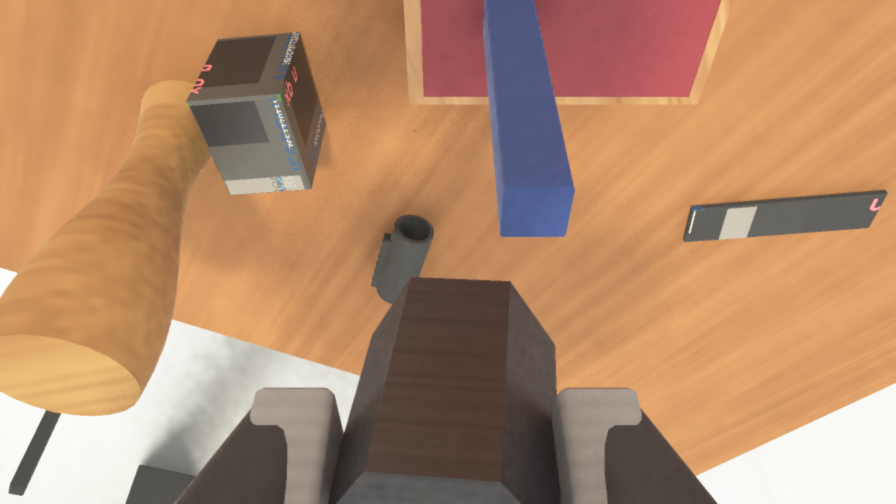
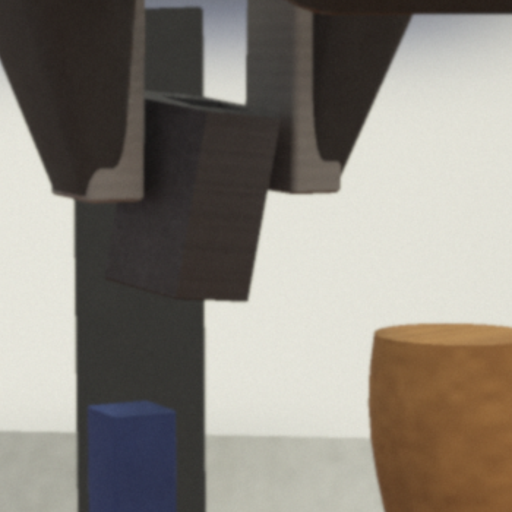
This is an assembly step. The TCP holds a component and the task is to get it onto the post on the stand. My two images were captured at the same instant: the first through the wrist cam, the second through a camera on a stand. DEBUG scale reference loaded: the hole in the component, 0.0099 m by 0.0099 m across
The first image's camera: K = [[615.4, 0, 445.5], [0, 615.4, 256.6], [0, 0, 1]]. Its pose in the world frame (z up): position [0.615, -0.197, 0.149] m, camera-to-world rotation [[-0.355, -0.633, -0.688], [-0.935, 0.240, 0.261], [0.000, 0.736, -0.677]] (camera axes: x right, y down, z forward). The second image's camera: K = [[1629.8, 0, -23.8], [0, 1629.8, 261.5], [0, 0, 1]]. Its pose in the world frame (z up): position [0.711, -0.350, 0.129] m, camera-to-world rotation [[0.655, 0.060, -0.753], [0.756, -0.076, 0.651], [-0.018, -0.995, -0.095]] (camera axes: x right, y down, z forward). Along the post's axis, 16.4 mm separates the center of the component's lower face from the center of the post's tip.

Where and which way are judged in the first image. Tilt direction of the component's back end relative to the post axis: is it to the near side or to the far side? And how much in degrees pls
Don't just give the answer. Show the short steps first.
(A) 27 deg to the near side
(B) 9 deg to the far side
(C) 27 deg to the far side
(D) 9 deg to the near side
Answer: If it were straight, the component would be seen about 55° from end-on
It's seen about 46° from end-on
Its back end leans 55 - 46 = 9° to the near side, so its leading end points to the far side
Answer: D
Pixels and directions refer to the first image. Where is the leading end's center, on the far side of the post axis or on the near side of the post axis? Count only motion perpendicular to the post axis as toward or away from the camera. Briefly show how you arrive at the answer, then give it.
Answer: The first image: leading end at (462, 337), post at (535, 213)
The second image: leading end at (176, 283), post at (131, 408)
Let g be the gap along the axis, d the offset away from the first image's camera, and s the offset to the right in the first image
s ≈ -11.0 mm
In the first image it looks 14.3 mm out along the axis: 0.69 g + 0.72 d + 0.07 s = 14.3
In the second image it looks 18.0 mm out along the axis: 0.98 g + 0.16 d - 0.1 s = 18.0
Solving: g = 16.4 mm, d = 5.2 mm
Answer: far side
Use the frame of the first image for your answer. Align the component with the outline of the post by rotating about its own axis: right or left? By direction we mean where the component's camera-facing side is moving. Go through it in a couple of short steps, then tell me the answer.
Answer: Across its leading end, its midline runs from (378, 333) to (549, 342)
Matched to the post, that would run from (377, 330) to (548, 345)
So it's rolled about 3° left
Answer: right
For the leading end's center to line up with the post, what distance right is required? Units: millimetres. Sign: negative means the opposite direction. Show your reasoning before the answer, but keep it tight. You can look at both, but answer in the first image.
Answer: Leading end at (462, 337), post at (535, 213)
Gap along the axis ≈ 16.4 mm
Pushed straight on, it lands at (460, 244)
Its miss has a component of 78.0 px left
Scale that way ≈ 7.07 px/mm
Offset = 78.0 / 7.07 = 11.0 mm
Answer: +11.0
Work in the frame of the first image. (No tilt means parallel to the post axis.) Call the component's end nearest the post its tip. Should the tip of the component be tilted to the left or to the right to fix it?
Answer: The tip should be tilted to the left.
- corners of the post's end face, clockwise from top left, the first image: (504, 186), (575, 186), (565, 237), (499, 237)
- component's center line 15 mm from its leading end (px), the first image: (449, 437)
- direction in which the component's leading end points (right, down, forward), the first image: [0.11, -0.62, 0.78]
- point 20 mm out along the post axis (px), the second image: (129, 265)
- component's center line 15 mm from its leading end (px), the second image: (193, 181)
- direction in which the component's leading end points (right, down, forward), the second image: [-0.14, 0.97, 0.20]
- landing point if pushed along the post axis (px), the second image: (177, 395)
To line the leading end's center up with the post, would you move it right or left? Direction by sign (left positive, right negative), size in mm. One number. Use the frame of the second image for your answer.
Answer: +6.5
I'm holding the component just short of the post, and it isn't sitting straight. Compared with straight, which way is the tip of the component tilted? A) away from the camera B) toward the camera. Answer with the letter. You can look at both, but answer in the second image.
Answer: A
